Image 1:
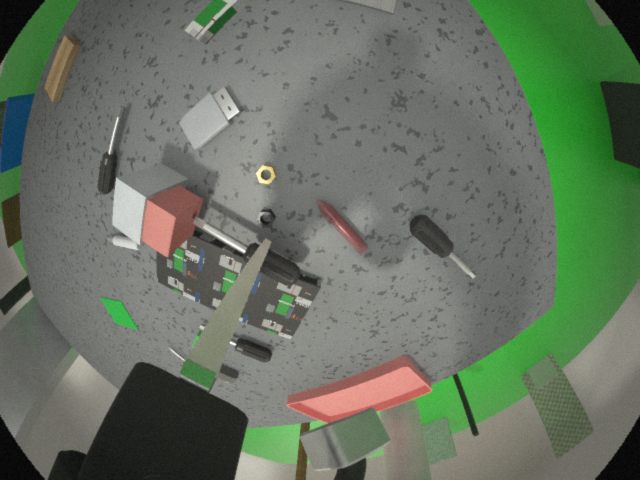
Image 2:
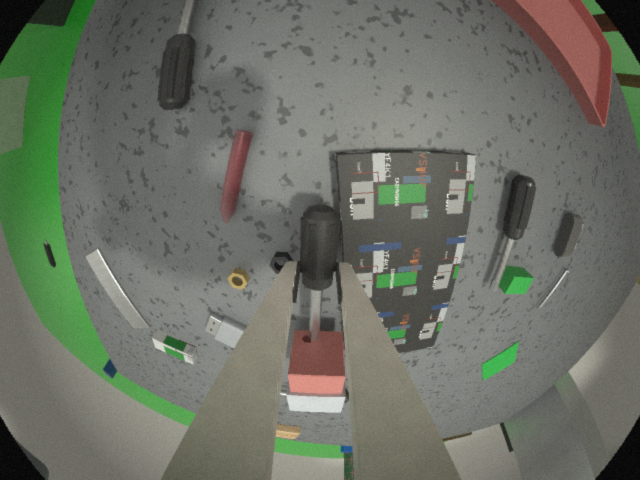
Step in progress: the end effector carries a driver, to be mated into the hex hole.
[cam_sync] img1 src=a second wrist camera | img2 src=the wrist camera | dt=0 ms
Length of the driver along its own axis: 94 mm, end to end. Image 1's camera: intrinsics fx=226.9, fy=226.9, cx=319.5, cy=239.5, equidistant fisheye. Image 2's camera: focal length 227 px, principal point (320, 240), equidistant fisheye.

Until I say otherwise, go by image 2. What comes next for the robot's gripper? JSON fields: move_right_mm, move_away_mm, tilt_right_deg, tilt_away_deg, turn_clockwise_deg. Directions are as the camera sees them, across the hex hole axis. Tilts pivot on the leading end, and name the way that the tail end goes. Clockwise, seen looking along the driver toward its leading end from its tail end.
{"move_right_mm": -4.5, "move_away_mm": 0.1, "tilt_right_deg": -1, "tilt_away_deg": 0, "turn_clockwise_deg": 1}
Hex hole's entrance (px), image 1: (195, 214)
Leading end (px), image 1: (195, 219)
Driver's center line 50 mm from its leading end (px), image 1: (248, 251)
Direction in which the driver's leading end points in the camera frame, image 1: [-0.85, -0.49, -0.20]
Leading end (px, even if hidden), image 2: (313, 337)
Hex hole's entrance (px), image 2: (307, 338)
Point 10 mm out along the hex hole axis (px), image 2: (307, 329)
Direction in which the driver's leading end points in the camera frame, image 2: [-0.05, 0.89, 0.45]
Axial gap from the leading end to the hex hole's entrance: 1.4 mm
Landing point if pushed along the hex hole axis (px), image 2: (313, 339)
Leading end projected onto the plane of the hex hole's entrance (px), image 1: (193, 219)
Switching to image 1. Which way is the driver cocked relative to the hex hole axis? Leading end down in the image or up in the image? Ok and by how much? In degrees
Up, 1°
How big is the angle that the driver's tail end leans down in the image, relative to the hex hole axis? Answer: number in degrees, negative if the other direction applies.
1
